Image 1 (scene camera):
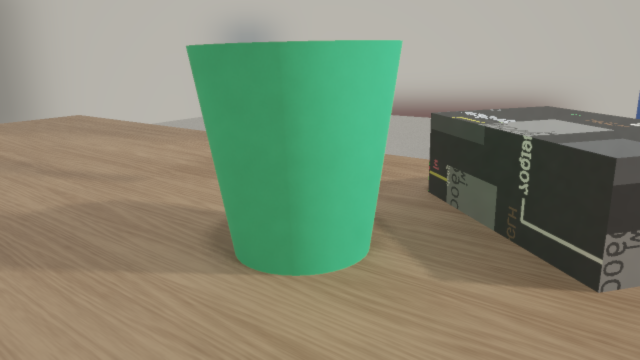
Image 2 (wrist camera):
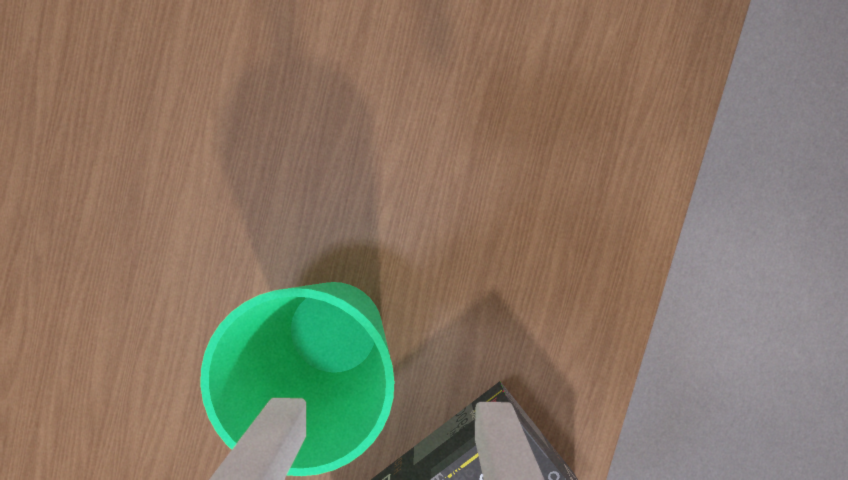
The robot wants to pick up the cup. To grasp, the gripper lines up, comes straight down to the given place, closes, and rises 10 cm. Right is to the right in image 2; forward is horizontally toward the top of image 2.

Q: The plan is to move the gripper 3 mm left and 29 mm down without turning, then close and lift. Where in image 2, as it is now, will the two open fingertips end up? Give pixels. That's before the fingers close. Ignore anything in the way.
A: [315, 387] and [459, 389]

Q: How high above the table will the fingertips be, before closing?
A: 87 mm

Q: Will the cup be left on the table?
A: Yes
